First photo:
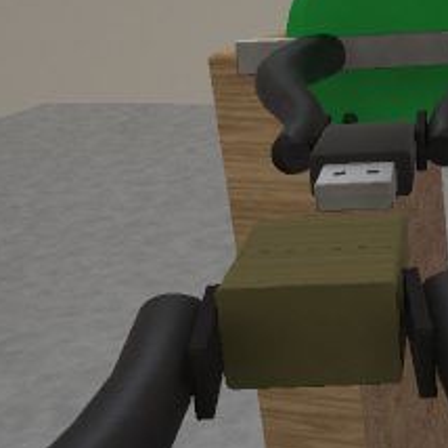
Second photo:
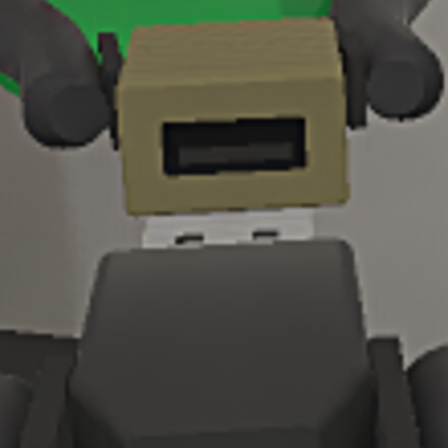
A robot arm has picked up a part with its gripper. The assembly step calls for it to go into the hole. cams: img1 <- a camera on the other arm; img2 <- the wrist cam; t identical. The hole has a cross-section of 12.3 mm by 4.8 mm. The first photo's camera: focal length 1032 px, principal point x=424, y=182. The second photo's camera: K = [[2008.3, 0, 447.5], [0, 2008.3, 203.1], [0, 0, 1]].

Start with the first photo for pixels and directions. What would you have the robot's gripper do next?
It's lined up and straight, so push it straight in.
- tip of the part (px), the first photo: x=353, y=196
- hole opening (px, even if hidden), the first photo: x=334, y=258
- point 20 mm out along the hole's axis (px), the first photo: x=349, y=211
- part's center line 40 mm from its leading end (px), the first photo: x=373, y=136
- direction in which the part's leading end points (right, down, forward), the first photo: [-0.03, 0.28, -0.96]
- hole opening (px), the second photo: x=234, y=146
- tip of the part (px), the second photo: x=230, y=242
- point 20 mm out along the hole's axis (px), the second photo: x=231, y=214
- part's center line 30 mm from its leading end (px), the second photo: x=225, y=400
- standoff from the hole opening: 27.1 mm
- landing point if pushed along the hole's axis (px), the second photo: x=234, y=145
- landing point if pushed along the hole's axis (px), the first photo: x=334, y=257
